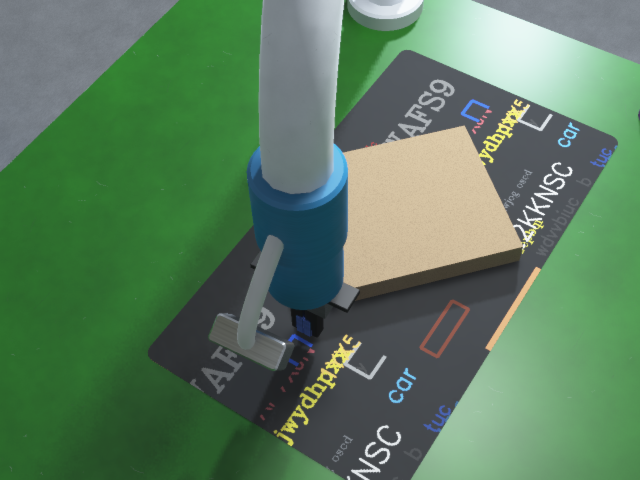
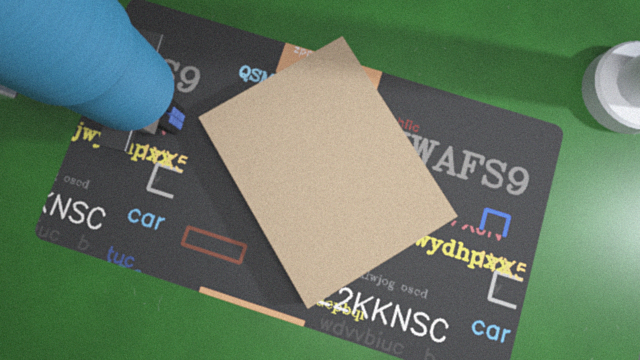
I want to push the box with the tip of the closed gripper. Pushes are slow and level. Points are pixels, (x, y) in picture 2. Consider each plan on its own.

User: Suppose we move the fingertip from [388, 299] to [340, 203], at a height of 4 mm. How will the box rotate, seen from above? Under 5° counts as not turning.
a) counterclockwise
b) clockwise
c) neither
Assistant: c

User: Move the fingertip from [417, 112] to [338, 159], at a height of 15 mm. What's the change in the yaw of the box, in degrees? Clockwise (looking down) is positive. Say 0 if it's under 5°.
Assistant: 0

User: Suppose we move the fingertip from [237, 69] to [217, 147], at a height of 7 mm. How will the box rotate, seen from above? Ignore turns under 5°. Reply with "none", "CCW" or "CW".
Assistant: CCW

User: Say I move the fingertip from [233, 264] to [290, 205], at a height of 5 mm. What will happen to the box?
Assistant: It slides along with almost no turn.

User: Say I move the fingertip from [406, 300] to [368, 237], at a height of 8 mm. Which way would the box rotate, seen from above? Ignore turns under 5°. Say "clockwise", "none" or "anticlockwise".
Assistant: none
